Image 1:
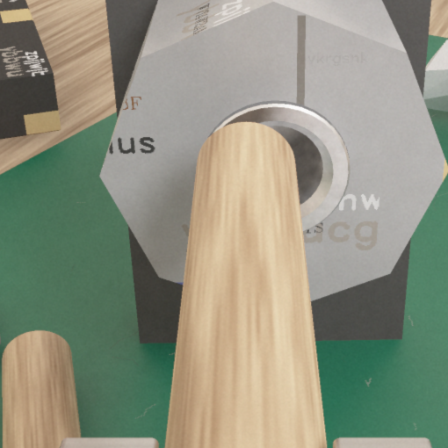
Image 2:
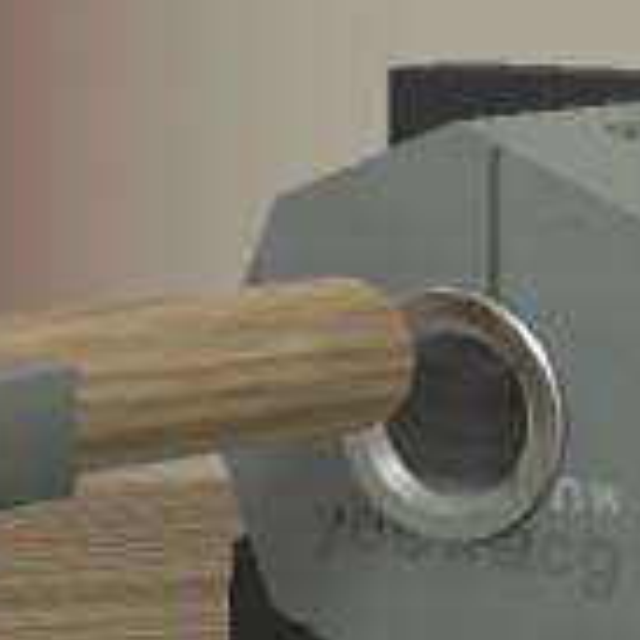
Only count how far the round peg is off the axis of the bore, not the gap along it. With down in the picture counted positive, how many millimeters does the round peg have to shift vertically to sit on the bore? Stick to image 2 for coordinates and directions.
8.1 mm

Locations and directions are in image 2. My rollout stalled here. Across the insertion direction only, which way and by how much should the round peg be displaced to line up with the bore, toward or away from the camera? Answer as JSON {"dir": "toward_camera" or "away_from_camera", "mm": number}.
{"dir": "toward_camera", "mm": 3.3}

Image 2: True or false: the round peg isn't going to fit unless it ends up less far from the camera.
True

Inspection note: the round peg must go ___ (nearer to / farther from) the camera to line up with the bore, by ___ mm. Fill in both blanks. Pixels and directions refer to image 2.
Nearer to, 3.3 mm
